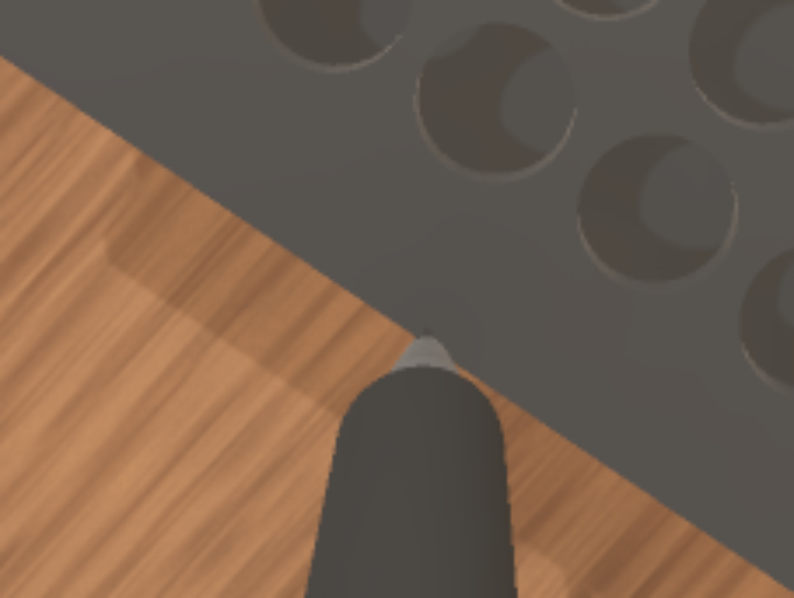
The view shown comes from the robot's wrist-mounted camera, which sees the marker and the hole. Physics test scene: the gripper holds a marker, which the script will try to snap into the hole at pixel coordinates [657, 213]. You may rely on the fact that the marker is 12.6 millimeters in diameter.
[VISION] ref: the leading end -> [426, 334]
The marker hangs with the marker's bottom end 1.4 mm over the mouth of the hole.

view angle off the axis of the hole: 17 degrees
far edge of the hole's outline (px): [654, 293]
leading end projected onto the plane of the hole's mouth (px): [428, 328]
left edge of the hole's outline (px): [577, 210]
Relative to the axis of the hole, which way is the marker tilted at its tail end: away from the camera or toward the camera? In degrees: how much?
toward, 4 degrees
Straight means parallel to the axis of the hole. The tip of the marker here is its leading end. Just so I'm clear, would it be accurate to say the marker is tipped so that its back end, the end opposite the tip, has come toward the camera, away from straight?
Yes
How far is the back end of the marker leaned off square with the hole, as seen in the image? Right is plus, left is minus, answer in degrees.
4°
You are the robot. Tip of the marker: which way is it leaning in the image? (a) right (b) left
b
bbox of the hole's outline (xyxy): [577, 133, 737, 293]
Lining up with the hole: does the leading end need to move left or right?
right
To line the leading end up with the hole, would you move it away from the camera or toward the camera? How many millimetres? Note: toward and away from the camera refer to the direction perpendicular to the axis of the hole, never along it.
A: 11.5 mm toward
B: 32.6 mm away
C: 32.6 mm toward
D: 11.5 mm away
A
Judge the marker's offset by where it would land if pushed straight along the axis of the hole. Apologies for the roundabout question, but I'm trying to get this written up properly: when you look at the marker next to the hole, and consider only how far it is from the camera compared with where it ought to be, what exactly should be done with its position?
Move it closer to the camera
